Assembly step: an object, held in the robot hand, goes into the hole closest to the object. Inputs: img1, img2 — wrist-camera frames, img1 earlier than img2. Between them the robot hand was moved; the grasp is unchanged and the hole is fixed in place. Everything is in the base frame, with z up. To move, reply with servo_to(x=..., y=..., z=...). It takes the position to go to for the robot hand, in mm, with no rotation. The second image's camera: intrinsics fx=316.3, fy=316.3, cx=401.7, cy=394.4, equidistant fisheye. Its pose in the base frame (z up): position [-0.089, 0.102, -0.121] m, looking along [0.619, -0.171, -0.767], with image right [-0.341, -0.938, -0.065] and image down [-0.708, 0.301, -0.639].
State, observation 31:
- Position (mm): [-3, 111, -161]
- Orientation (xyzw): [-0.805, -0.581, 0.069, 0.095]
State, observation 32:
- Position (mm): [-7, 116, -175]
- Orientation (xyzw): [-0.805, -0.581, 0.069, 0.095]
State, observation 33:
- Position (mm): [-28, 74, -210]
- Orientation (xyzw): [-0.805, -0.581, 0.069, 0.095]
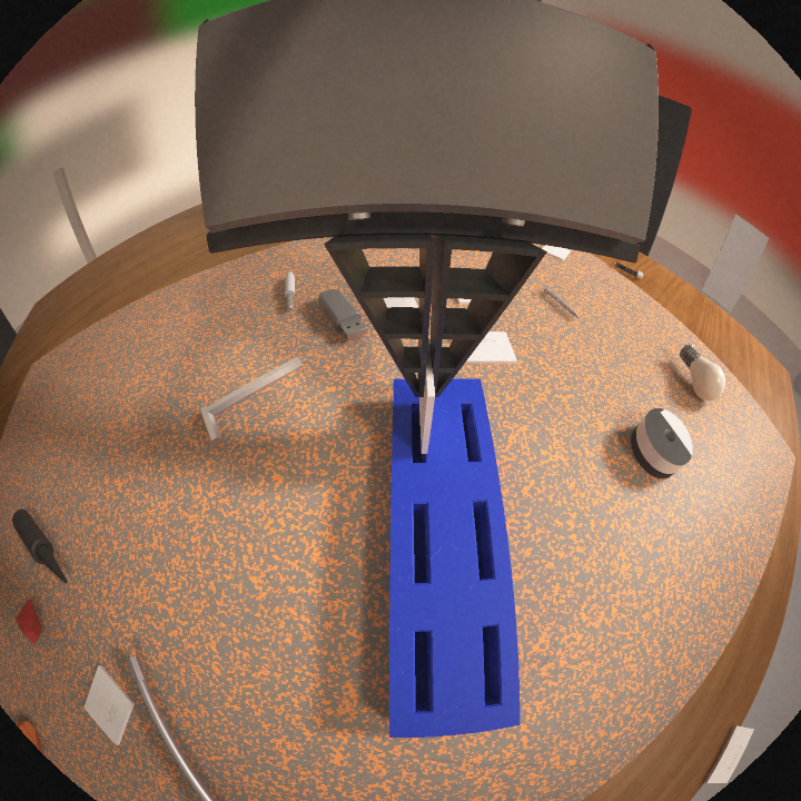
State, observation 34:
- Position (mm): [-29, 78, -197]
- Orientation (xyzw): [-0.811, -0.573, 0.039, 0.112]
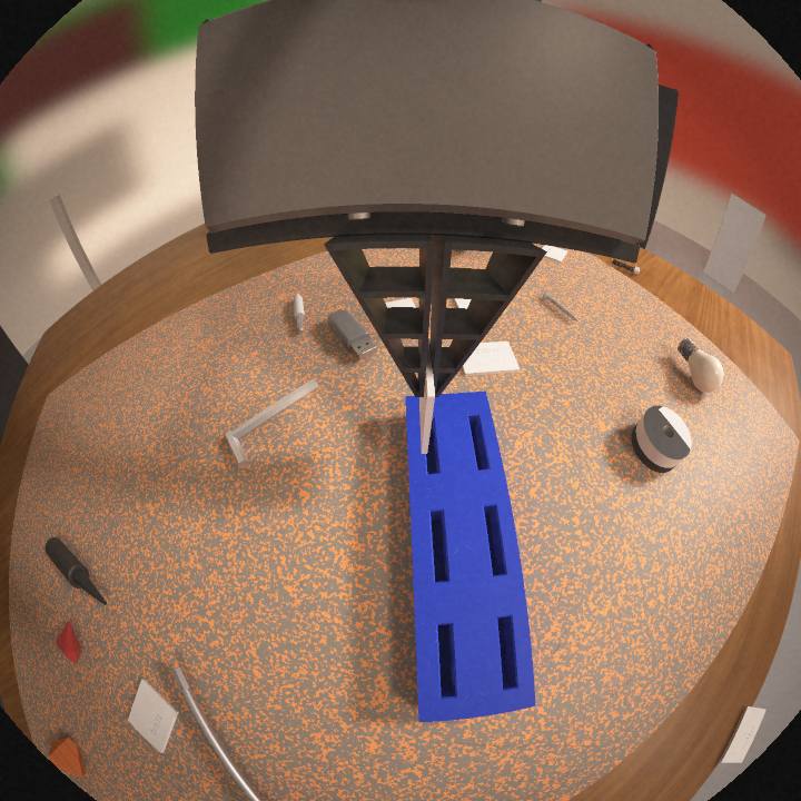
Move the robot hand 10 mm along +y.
servo_to(x=-29, y=88, z=-197)
